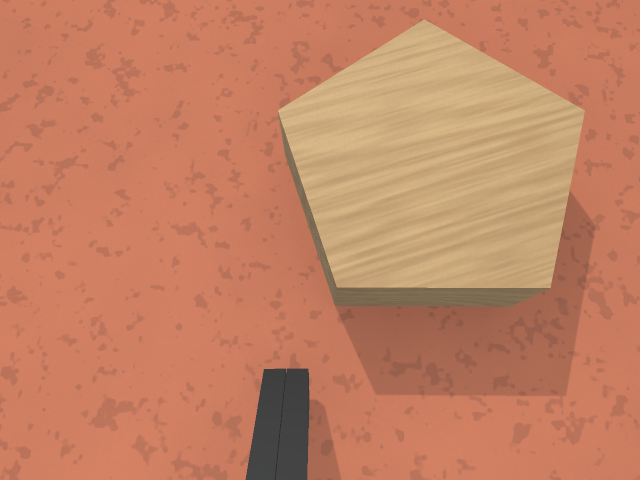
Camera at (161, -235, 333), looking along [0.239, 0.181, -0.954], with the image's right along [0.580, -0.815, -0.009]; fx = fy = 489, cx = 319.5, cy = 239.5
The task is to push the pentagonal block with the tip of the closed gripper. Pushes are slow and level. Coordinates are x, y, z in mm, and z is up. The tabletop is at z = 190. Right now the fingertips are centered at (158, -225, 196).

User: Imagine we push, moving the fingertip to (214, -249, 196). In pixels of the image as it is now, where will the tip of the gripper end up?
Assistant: (471, 265)

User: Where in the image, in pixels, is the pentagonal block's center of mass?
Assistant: (424, 176)

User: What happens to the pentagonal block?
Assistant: It slides, and turns counterclockwise by about 15° (seen from above).
